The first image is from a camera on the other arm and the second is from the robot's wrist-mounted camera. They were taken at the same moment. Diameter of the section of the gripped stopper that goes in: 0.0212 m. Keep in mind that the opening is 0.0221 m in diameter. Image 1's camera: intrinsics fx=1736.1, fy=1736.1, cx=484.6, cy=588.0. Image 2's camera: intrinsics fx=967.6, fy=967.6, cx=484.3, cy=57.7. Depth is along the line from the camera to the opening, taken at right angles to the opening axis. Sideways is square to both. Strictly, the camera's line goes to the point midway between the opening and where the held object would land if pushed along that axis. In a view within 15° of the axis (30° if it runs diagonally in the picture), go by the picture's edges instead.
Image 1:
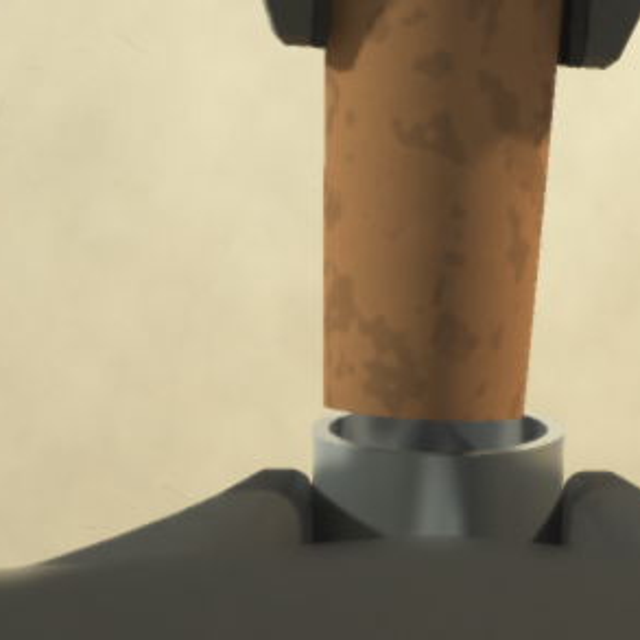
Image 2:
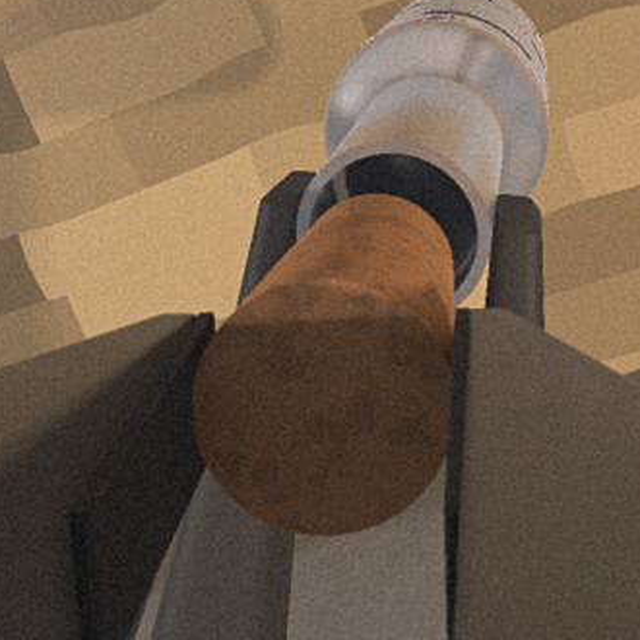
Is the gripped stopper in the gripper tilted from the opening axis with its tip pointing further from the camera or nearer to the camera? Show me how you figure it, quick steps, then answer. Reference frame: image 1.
If it were straight, the gripped stopper would be seen about 78° from end-on
It's seen about 85° from end-on
Its tail end leans 85 - 78 = 7° further from the camera, so its tip points nearer to the camera
=> nearer

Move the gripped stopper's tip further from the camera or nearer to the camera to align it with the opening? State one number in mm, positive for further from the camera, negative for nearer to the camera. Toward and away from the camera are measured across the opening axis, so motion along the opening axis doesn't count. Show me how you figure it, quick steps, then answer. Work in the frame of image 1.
Image 1: tip at (423, 409), opening at (438, 427)
Image 2: tip at (376, 270), opening at (393, 235)
Let g be the gap along the axis, d the offset away from image 1's camera, and s the offset to the right in image 1
s ≈ -1.5 mm
In image 1 it looks 1.7 mm out along the axis: 0.98 g + 0.21 d = 1.7
In image 2 it looks 4.8 mm out along the axis: 0.37 g - 0.89 d - 0.27 s = 4.8
Solving: g = 2.6 mm, d = -3.9 mm
=> 3.9

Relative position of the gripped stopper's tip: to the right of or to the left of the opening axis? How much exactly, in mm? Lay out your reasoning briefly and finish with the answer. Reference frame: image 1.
Tip at (423, 409), opening at (438, 427)
Gap along the axis ≈ 2.6 mm
Pushed straight in, it lands at (423, 435)
Its miss has a component of 14.9 px to the left
Scale that way ≈ 10.05 px/mm
Offset = 14.9 / 10.05 = 1.5 mm
=> 1.5 mm left

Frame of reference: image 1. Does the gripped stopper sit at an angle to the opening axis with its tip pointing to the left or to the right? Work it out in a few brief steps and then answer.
Tip at (423, 409)
30 mm back along its center line: (439, 93)
If it were straight, that would be at (424, 91)
The difference has a component of 14.8 px to the right
At about 10.67 px/mm, that's 14.8 / 10.67 = 1.4 mm
Its tail end leans asin(1.4 / 30) = 3° that way, so its tip points to the left
=> left

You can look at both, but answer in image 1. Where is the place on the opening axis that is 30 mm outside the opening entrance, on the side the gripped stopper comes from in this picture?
(440, 118)

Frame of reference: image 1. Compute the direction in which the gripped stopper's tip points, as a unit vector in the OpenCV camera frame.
[-0.06, 0.98, 0.19]

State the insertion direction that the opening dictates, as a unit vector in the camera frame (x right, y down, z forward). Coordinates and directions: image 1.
[-0.01, 0.95, 0.30]

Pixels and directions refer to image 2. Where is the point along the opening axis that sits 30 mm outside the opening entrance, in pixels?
(348, 341)

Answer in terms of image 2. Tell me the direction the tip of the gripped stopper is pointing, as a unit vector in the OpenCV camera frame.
[0.00, -0.06, 1.00]

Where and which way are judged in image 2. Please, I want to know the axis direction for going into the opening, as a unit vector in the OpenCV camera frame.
[0.05, -0.17, 0.98]

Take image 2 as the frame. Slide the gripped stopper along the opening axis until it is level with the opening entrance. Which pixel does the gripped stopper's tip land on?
(379, 262)
